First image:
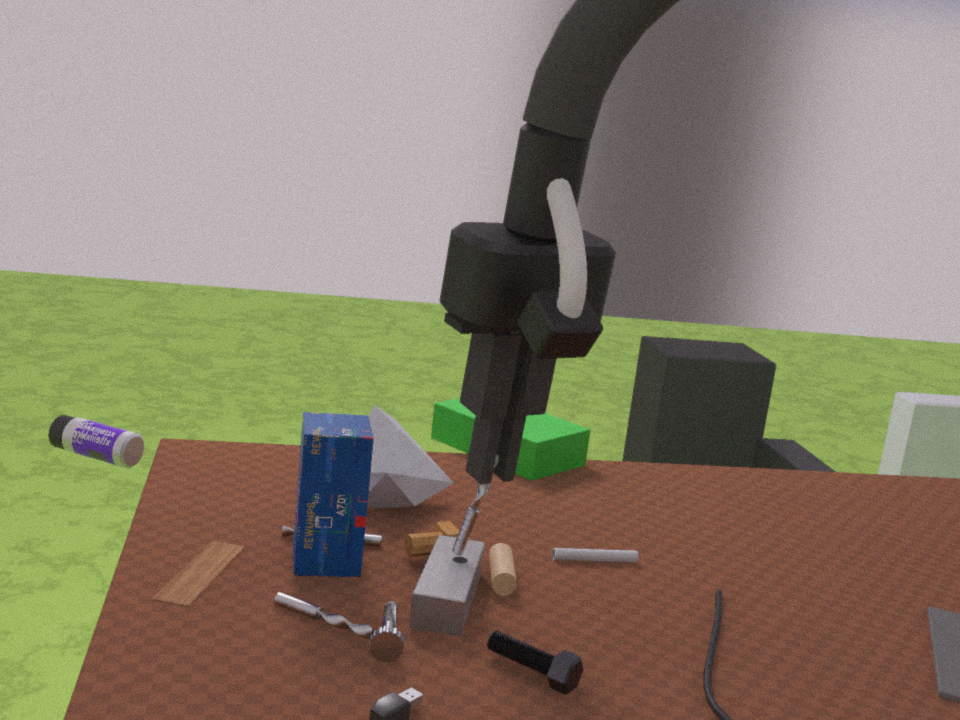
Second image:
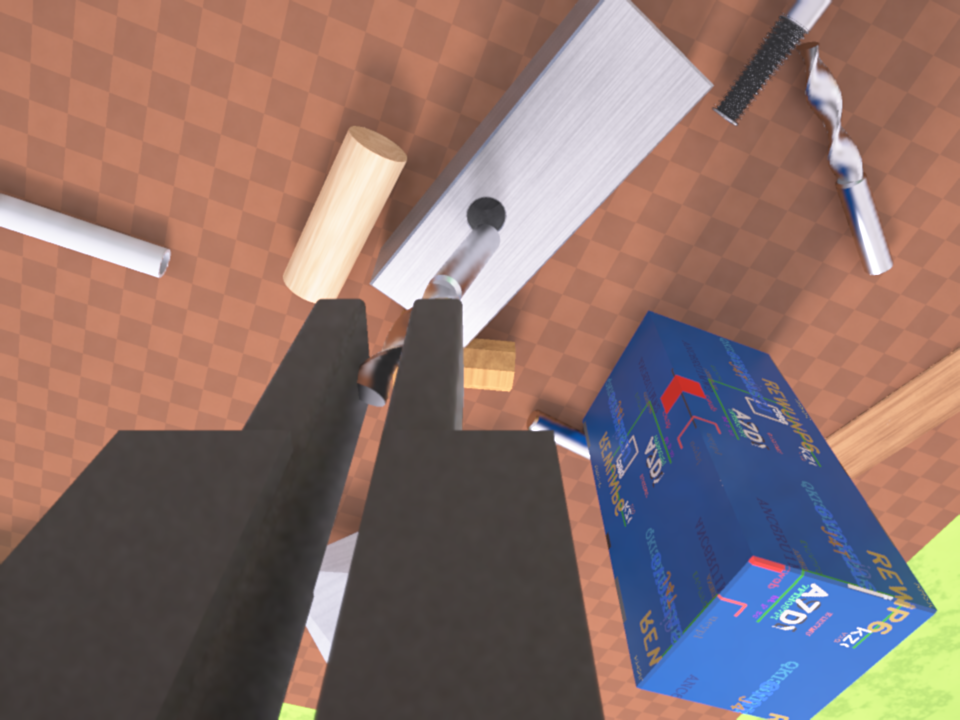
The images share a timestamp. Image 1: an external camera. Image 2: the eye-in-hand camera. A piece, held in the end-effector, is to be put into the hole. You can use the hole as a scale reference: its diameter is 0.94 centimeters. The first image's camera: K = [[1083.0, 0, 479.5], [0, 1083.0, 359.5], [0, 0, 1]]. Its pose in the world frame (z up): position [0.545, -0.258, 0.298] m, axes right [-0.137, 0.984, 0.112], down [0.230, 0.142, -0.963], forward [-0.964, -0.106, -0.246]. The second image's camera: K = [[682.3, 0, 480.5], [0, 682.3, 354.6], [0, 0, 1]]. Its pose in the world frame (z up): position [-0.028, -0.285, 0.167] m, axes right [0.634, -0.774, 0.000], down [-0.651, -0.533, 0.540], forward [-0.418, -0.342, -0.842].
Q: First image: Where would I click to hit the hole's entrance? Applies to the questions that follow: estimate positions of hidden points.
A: [460, 559]
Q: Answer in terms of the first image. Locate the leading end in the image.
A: [456, 553]
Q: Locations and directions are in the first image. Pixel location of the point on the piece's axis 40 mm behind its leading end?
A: [480, 494]
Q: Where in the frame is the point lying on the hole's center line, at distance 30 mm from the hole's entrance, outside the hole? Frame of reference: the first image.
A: [465, 515]
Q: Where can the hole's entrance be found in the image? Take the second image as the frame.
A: [486, 216]
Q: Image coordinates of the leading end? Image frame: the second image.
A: [486, 237]
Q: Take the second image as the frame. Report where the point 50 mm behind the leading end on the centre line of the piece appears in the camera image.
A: [405, 341]
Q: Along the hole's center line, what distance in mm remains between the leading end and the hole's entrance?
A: 2.4 mm
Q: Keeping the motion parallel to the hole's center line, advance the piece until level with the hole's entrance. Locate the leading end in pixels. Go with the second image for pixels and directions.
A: [486, 233]
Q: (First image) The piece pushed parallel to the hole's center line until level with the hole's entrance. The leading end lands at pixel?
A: [456, 556]
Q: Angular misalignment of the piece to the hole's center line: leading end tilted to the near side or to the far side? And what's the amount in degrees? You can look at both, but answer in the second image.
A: far side, 1°
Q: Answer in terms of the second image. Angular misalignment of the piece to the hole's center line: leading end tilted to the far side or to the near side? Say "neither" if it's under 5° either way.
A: neither
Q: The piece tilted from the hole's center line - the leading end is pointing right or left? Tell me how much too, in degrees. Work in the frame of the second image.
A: right, 17°
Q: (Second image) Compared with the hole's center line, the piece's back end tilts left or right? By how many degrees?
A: left, 17°
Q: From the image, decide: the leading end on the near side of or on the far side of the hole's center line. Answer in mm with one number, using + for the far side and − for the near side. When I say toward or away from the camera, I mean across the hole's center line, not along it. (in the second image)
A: +4.4
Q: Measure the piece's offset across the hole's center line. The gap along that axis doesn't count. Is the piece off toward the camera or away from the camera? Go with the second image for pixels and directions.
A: away from the camera
